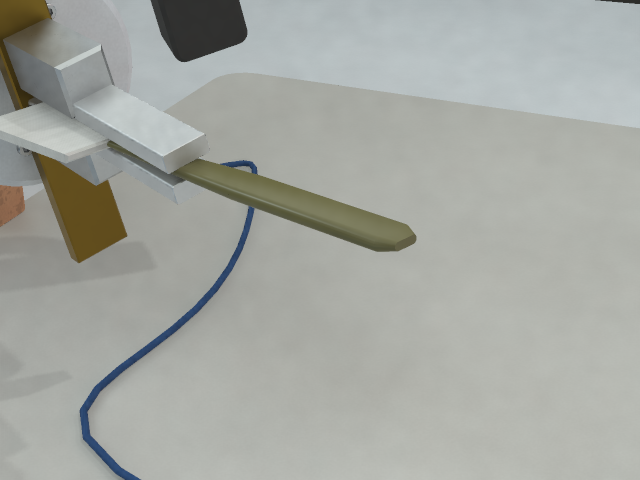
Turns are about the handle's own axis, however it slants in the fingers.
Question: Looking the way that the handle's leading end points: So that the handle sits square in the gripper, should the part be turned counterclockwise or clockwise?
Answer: clockwise
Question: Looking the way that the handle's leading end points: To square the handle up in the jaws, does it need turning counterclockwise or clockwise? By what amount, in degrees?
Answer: clockwise, 13°
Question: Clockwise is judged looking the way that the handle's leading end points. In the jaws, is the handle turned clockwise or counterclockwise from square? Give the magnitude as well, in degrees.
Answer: counterclockwise, 13°
